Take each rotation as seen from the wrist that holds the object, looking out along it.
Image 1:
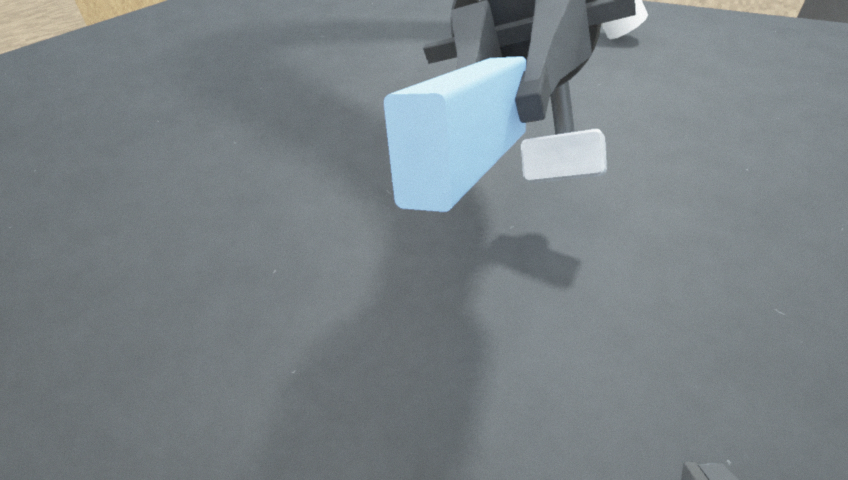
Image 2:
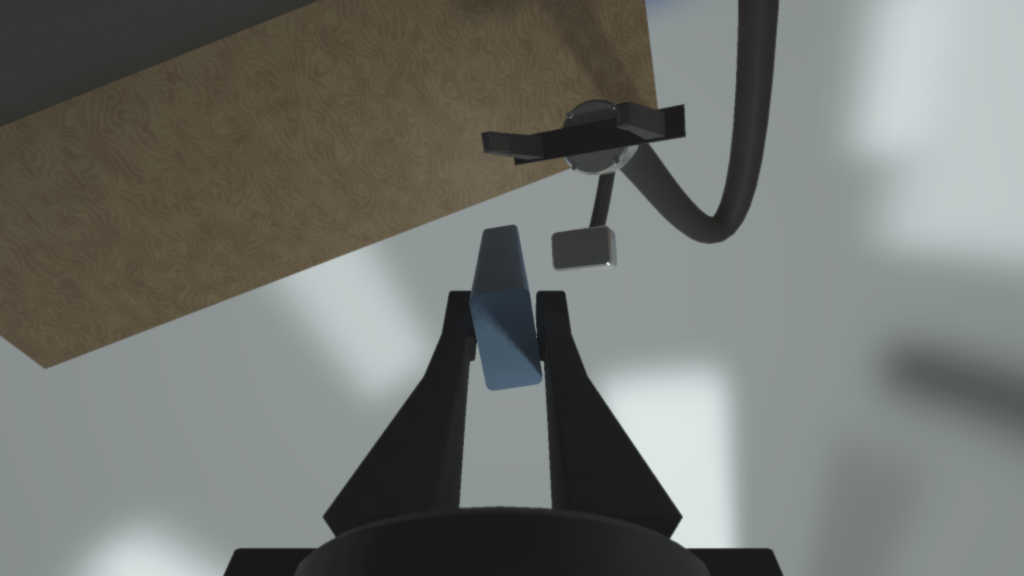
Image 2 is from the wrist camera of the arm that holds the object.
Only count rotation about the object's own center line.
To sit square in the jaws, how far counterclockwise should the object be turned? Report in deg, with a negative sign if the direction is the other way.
-9
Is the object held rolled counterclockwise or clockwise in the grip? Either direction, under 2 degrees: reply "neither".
counterclockwise
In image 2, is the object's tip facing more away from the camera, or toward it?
away
